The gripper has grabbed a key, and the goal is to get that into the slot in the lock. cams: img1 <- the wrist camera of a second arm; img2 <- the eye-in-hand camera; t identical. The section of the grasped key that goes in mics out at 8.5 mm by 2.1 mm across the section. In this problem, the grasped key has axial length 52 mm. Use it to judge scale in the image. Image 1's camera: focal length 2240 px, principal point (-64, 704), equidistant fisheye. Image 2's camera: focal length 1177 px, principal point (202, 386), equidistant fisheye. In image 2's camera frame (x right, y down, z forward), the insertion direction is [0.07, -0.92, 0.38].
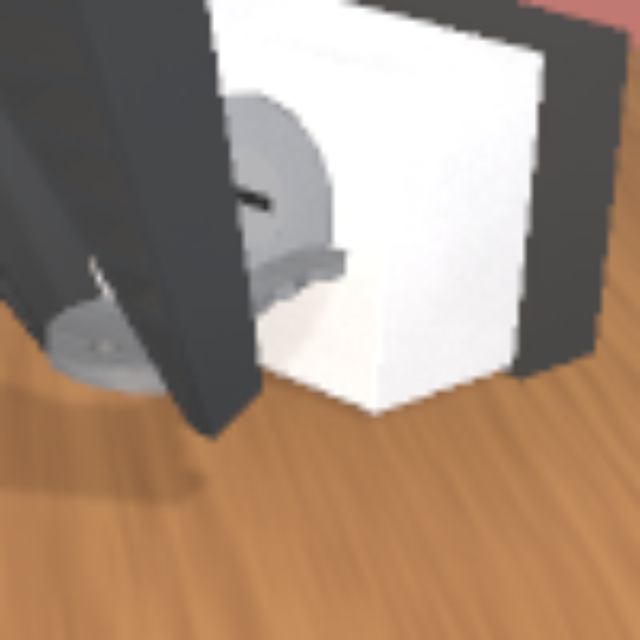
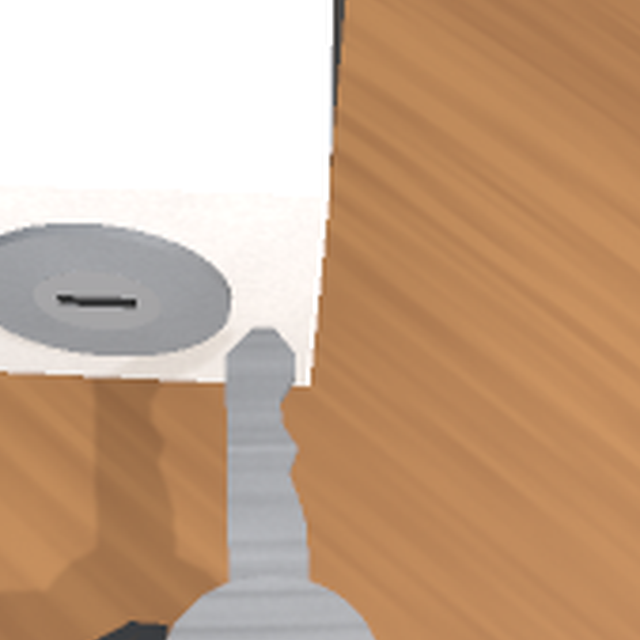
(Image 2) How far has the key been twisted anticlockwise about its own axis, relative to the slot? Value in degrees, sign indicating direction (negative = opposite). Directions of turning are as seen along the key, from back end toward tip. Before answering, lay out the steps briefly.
Across its tip, its midline runs from (251, 331) to (274, 331)
Matched to the slot, that would run from (251, 331) to (274, 331)
So it's rolled about 0°
=> 0
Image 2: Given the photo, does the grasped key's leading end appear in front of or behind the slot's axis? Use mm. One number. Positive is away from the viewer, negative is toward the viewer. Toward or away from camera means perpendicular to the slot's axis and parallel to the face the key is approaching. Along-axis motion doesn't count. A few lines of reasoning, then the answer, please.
Image 2: tip at (262, 331), slot at (97, 301)
Image 1: tip at (339, 256), slot at (248, 197)
Let g be the gap along the axis, d the offset away from image 2's camera, and s the offset to the right in image 2
s ≈ 18.8 mm
In image 2 it looks 1.0 mm out along the axis: 0.9 g + 0.44 d - 0.04 s = 1.0
In image 1 it looks 10.6 mm across the axis (down is positive): 0.87 d + 0.5 s = 10.6
Solving: g = 1.3 mm, d = 1.4 mm
=> 1.4
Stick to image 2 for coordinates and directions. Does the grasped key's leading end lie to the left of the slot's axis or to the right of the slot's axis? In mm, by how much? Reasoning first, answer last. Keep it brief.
Tip at (262, 331), slot at (97, 301)
Gap along the axis ≈ 1.2 mm
Pushed straight in, it lands at (263, 322)
Its miss has a component of 167.7 px to the right
Scale that way ≈ 8.9 px/mm
Offset = 167.7 / 8.9 = 18.8 mm
=> 18.8 mm right
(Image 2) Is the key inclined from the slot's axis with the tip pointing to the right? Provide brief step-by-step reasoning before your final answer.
Tip at (262, 331)
30 mm back along its center line: (269, 596)
If it were straight, that would be at (247, 592)
The difference has a component of 23.4 px to the right
At about 9.52 px/mm, that's 23.4 / 9.52 = 2.5 mm
Its back end leans asin(2.5 / 30) = 5° that way, so its tip points to the left
=> no
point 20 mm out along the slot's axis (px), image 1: (145, 223)
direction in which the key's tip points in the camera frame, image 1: [0.73, -0.40, 0.56]
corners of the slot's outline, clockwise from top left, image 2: (56, 295), (135, 298), (137, 308), (60, 305)
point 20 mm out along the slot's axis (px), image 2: (77, 471)
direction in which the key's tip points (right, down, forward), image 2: [-0.01, -0.94, 0.33]
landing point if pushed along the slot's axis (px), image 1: (345, 254)
